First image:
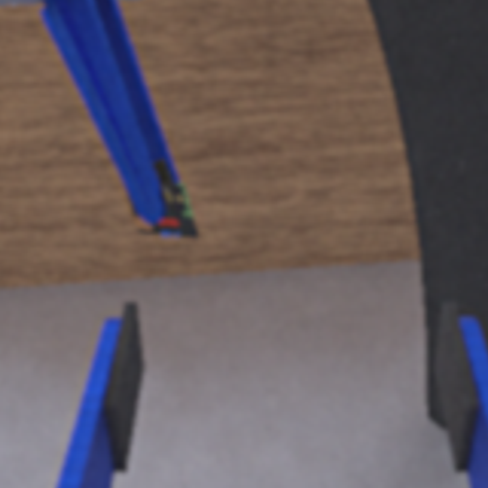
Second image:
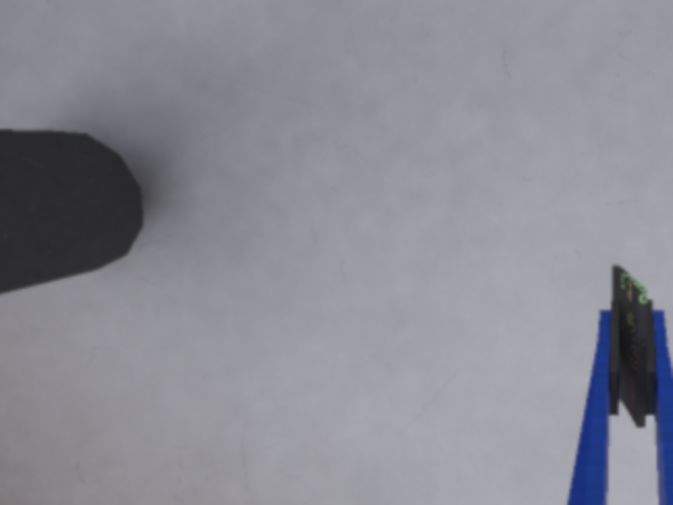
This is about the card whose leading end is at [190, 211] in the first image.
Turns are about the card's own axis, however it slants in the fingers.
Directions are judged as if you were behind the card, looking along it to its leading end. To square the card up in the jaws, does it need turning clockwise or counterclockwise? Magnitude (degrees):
14° counterclockwise
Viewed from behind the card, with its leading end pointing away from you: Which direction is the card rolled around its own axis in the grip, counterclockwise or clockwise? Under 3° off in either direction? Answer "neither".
clockwise
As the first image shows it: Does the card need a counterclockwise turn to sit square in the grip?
no
